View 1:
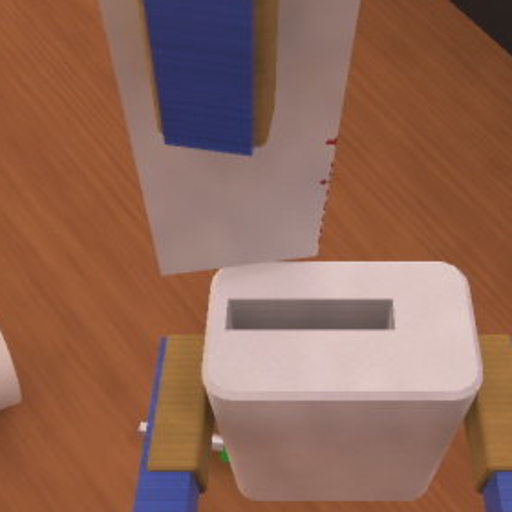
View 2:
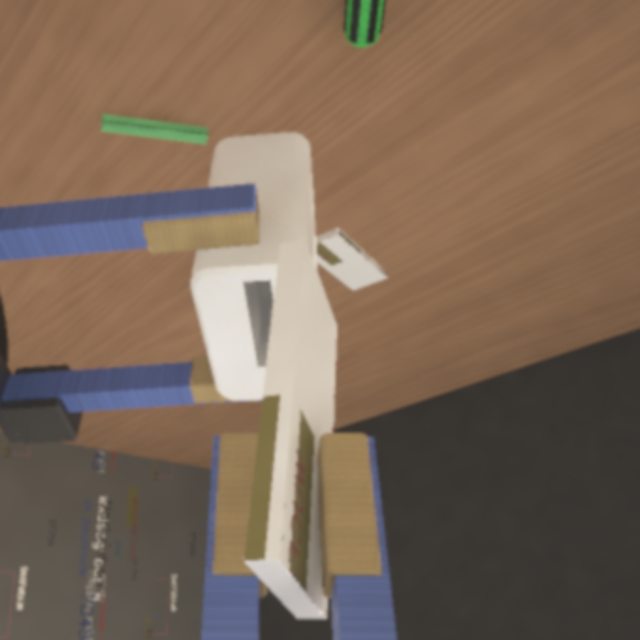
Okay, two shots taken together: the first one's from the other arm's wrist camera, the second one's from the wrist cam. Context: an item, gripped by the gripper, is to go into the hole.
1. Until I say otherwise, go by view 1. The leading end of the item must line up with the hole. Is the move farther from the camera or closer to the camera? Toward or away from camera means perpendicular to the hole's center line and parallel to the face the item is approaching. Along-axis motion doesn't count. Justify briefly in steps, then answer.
View 1: tip at (238, 253), hole at (310, 314)
View 2: tip at (310, 287), hole at (263, 326)
Let g be the gap along the axis, d the offset away from view 1's camera, and s the offset to the right in view 1
s ≈ -13.1 mm
In view 1 it looks 12.4 mm out along the axis: 0.53 g + 0.84 d + 0.09 s = 12.4
In view 2 it looks -10.6 mm out along the axis: 0.7 g - 0.18 d + 0.69 s = -10.6
Solving: g = 1.7 mm, d = 15.1 mm
Final answer: closer
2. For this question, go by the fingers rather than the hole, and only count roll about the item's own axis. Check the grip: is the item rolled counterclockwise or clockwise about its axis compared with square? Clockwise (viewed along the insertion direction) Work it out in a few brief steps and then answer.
Across its tip, its midline runs from (160, 263) to (314, 244)
Square in the fingers, that would run from (162, 242) to (315, 264)
So it's rolled about 19° counterclockwise
Final answer: counterclockwise
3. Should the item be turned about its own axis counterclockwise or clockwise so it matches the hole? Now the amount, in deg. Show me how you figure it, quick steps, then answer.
Across its tip, its midline runs from (160, 263) to (314, 244)
Matched to the hole, that would run from (160, 249) to (315, 257)
So it's rolled about 12° counterclockwise
Final answer: clockwise, 12°
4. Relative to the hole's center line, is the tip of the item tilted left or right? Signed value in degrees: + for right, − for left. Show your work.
Tip at (238, 253)
20 mm back along its center line: (237, 190)
If it were straight, that would be at (227, 184)
The difference has a component of 9.0 px right
At about 5.67 px/mm, that's 9.0 / 5.67 = 1.6 mm
Its rear end leans asin(1.6 / 20) = 5° that way, so its tip points left
Final answer: -5
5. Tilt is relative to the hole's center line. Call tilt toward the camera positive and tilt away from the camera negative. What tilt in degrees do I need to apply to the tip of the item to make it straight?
+4°
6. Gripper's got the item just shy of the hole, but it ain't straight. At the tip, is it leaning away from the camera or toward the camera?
Away
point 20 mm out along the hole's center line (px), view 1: (310, 251)
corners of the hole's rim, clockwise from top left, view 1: (227, 298), (392, 298), (395, 330), (225, 330)
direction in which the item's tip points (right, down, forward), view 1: [-0.09, 0.50, 0.86]
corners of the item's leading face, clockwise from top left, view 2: (280, 243), (305, 238), (337, 325), (314, 329)
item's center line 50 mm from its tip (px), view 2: (298, 462)
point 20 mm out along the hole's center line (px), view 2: (260, 382)
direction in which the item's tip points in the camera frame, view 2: [0.09, -0.81, 0.58]
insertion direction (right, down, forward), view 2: [0.04, -0.75, 0.66]
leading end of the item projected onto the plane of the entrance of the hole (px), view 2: (310, 282)
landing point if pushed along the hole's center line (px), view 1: (239, 258)
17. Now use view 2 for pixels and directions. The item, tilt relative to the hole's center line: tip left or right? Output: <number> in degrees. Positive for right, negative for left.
+3
